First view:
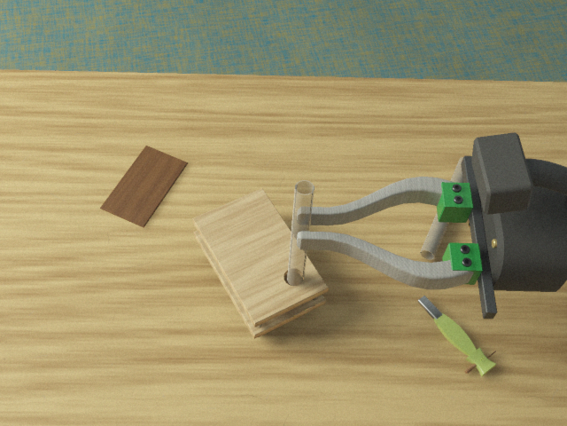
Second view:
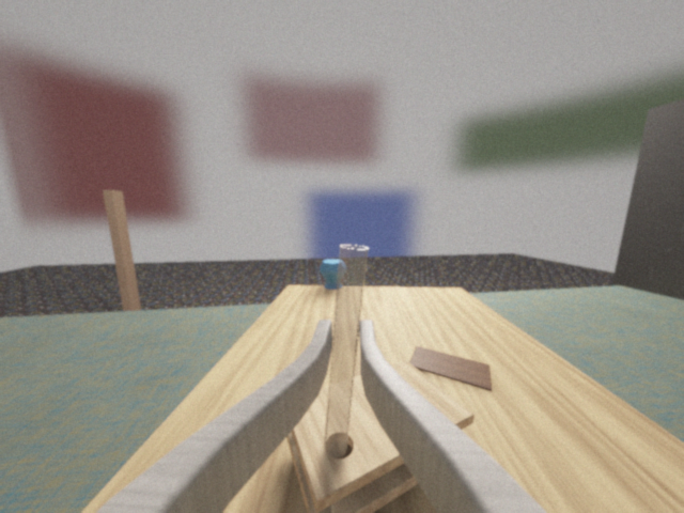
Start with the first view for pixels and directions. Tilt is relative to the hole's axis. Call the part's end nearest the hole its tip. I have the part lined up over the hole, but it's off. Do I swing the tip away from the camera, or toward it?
Away from the camera.

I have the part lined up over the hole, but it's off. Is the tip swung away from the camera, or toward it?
Toward the camera.

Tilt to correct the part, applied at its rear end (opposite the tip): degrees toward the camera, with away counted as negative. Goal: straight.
5°

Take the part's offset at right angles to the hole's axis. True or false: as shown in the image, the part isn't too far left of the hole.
True

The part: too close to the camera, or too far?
Too close

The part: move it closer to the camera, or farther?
Farther
